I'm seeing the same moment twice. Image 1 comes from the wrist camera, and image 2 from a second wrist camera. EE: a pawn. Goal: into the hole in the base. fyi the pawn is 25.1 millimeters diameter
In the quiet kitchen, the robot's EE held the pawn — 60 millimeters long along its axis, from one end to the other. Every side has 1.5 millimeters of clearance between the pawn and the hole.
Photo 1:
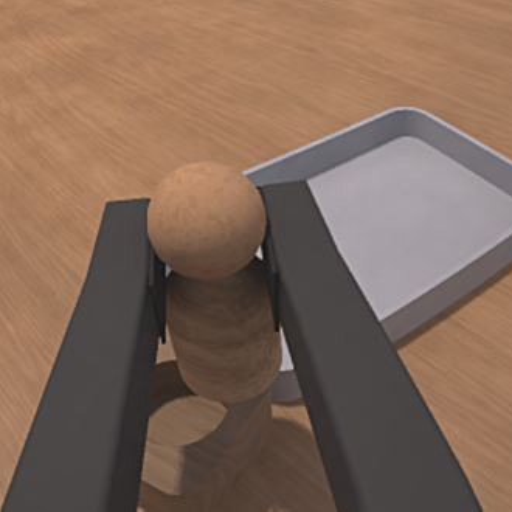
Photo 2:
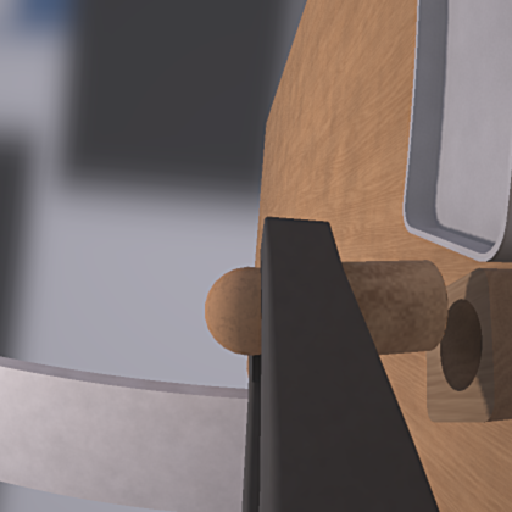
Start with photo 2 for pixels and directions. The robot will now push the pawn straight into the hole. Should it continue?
Not yet. Swing the pawn's tail end 4 degrees toward the top of the picture and 2 degrees further from the camera, pivoting on its leading end. Shift the pawn 11.4 mm toward the bottom of the picture and 10.7 mm further from the camera. Then guide it straight in.
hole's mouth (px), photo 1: (174, 400)
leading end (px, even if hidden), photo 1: (230, 359)
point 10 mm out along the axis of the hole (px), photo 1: (169, 379)
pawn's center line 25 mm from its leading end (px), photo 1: (219, 297)
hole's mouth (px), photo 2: (459, 345)
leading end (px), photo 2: (427, 305)
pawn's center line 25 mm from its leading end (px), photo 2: (340, 309)
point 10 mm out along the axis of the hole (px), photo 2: (429, 345)
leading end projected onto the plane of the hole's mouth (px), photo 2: (477, 306)
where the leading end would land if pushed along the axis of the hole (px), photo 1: (234, 395)
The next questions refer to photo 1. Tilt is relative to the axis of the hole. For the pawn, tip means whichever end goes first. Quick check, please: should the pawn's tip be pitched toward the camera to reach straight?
Yes
